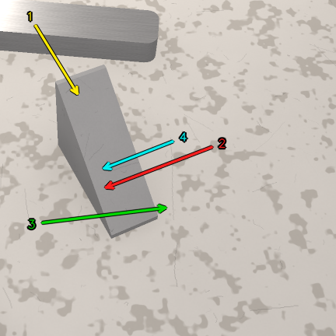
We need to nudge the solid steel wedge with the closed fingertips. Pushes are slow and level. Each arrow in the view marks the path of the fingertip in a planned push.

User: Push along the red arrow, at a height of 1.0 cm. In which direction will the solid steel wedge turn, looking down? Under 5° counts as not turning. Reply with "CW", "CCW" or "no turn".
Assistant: CW
